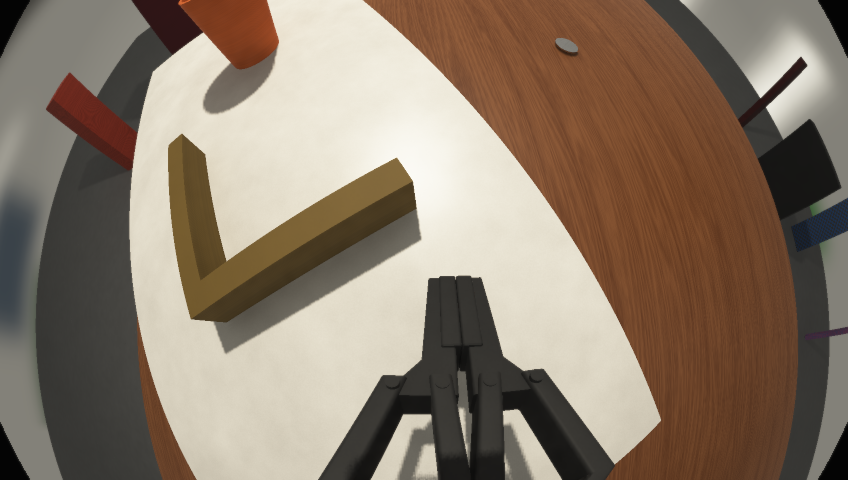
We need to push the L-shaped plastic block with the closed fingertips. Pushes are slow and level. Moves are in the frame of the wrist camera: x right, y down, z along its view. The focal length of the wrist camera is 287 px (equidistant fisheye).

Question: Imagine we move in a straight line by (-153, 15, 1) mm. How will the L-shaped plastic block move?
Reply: It slides, and turns clockwise by about 10° (seen from above).

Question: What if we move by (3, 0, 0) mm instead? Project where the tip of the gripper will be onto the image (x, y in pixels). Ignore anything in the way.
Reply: (460, 290)

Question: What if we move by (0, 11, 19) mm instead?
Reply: (450, 304)

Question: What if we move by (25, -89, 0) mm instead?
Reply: (501, 106)

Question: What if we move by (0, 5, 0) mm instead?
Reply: (454, 300)
